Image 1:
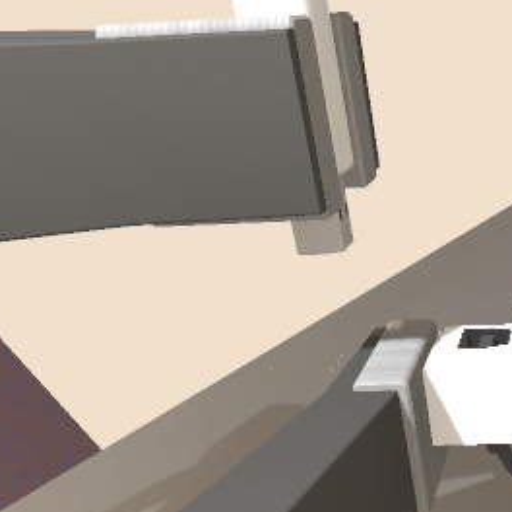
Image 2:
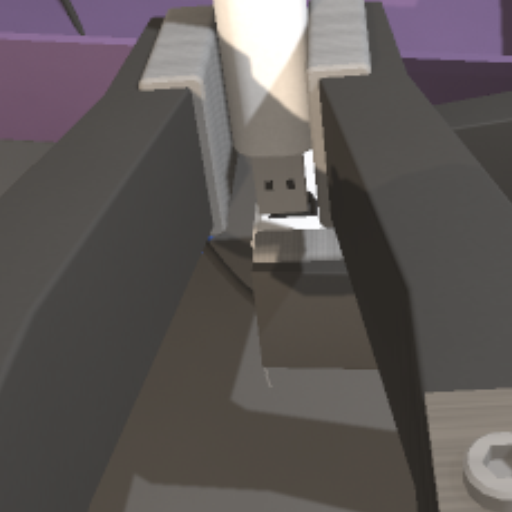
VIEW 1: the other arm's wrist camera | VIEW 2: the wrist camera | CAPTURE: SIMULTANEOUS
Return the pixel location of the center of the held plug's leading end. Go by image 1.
(327, 247)
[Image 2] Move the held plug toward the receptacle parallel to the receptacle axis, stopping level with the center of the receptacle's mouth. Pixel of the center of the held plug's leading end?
(293, 281)
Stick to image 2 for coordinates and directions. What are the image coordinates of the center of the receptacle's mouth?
(293, 204)
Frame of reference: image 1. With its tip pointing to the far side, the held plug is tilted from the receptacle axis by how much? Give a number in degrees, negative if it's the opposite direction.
0
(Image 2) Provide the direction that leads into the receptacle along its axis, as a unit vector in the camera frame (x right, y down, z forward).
[0.08, 0.87, 0.48]
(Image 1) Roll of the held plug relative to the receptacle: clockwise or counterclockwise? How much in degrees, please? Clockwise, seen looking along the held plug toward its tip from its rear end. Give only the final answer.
0 deg
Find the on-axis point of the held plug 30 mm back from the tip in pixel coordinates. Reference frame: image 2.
(264, 38)
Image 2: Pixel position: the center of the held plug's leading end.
(284, 201)
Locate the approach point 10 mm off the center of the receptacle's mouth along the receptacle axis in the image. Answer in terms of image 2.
(288, 161)
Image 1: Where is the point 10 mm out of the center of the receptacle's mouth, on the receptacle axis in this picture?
(479, 281)
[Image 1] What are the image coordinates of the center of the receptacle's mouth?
(485, 337)
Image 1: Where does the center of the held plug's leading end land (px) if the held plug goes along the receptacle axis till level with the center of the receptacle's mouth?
(345, 344)
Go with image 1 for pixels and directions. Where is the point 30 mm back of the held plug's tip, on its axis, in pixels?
(289, 44)
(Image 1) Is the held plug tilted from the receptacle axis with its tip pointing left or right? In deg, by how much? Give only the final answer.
0 deg
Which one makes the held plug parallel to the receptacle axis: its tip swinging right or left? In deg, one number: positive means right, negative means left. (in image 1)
0
